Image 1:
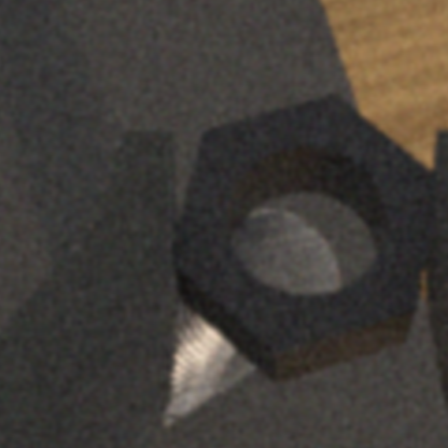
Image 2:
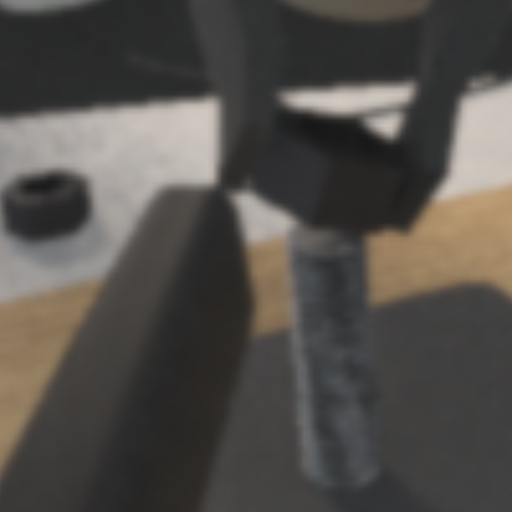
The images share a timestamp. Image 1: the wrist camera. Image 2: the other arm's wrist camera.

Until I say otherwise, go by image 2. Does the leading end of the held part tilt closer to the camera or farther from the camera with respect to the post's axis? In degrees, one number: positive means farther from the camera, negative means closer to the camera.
-2
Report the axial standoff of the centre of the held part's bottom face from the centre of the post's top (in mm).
5.8 mm
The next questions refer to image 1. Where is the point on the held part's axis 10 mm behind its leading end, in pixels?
(306, 230)
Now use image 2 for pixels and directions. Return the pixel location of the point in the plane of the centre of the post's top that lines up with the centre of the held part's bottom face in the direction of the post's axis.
(320, 230)
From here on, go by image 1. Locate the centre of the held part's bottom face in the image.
(303, 260)
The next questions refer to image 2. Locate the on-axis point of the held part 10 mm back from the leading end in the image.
(334, 153)
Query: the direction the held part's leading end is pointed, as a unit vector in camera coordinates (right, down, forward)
[-0.35, 0.87, 0.34]
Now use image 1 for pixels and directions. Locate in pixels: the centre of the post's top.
(277, 270)
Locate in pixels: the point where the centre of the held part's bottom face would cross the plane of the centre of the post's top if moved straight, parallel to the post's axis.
(284, 275)
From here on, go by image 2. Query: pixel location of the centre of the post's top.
(325, 231)
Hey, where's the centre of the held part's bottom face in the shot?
(319, 202)
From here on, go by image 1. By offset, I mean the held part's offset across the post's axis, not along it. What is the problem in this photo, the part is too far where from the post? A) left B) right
B
